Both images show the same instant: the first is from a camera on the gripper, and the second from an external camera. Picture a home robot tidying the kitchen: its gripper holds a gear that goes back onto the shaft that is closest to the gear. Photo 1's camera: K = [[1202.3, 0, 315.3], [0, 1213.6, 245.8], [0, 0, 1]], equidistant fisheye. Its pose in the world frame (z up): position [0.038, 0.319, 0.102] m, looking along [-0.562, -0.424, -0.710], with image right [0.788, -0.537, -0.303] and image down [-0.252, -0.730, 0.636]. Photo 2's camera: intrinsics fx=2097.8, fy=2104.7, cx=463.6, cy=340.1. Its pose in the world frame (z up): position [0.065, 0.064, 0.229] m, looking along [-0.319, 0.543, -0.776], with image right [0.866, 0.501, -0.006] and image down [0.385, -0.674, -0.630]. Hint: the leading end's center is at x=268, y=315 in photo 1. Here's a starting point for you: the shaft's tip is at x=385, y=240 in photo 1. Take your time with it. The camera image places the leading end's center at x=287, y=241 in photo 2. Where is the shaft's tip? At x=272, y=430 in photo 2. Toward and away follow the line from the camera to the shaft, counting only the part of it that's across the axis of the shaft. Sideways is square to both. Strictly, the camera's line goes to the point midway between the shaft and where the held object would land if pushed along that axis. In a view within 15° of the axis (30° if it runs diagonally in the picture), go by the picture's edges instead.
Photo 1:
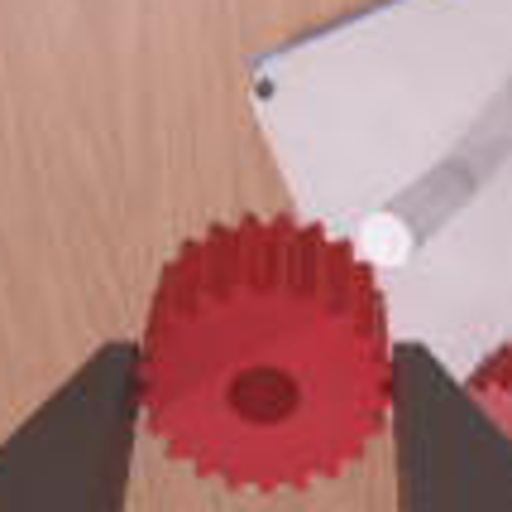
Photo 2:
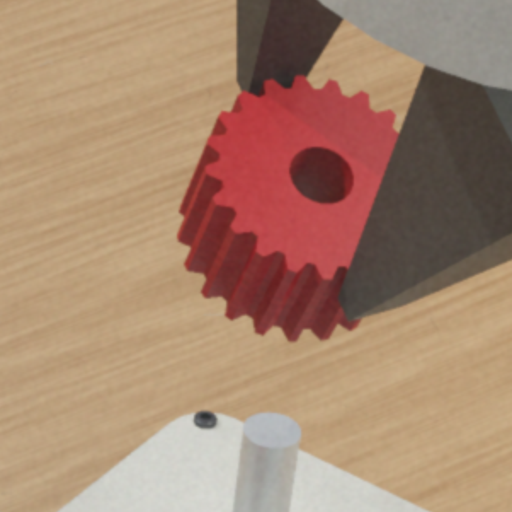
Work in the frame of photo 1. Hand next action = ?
Tilt the gear's tail end 23° up in the image and 16° farther from the camera, pivoting on its leading end. Move the gear 3 mm down in the image and 2 mm closer to the camera. Then push it straight on.
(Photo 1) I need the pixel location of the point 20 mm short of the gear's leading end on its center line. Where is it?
x=263, y=395
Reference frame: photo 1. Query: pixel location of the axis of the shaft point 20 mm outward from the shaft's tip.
x=332, y=285
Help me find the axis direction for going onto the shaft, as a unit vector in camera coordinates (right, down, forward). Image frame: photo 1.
[0.46, -0.36, 0.81]
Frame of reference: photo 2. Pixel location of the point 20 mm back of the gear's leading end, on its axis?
x=321, y=175
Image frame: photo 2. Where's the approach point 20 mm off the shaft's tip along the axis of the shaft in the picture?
x=285, y=330
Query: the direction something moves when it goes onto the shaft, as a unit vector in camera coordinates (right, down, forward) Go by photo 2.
[-0.16, 0.82, 0.55]
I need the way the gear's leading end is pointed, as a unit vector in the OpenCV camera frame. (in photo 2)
[-0.32, 0.45, 0.83]
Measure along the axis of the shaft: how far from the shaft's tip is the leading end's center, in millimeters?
34 mm
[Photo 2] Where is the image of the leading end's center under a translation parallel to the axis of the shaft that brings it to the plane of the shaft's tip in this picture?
x=264, y=417
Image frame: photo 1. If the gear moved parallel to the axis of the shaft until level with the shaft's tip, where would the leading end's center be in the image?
x=367, y=233
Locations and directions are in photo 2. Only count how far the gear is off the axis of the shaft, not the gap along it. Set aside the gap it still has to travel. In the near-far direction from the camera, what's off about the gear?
It's too far from the camera.
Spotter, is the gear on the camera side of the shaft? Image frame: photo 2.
No
